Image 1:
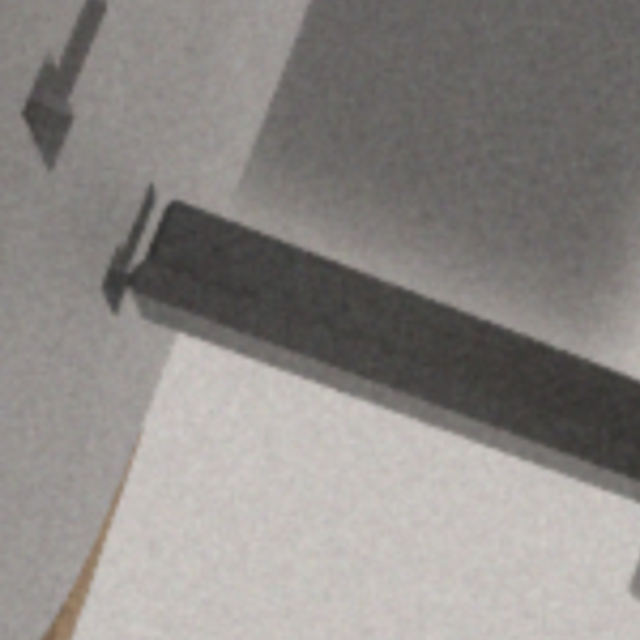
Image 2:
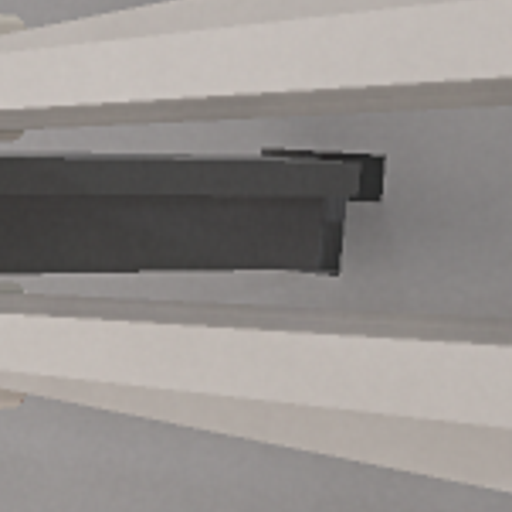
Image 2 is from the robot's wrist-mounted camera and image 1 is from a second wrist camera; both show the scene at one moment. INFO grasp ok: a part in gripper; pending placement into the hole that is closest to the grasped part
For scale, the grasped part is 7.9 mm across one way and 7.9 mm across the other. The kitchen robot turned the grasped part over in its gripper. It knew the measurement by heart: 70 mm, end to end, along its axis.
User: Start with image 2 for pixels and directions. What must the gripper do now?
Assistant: It's lined up and straight, so slide it straight in.

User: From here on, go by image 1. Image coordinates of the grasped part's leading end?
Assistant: (149, 252)

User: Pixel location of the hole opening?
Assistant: (131, 245)

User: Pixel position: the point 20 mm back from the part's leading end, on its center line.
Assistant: (415, 353)

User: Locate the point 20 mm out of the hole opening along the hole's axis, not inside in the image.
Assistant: (398, 347)

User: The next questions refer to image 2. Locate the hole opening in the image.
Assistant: (316, 212)

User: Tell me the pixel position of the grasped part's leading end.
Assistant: (305, 212)

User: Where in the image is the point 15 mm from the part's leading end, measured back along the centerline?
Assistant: (162, 212)

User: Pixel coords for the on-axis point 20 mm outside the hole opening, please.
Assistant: (123, 212)

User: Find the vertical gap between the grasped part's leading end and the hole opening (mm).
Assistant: 1.3

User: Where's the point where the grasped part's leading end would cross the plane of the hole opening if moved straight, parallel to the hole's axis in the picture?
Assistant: (317, 212)

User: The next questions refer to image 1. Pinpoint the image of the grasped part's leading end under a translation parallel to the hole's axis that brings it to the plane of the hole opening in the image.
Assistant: (131, 245)
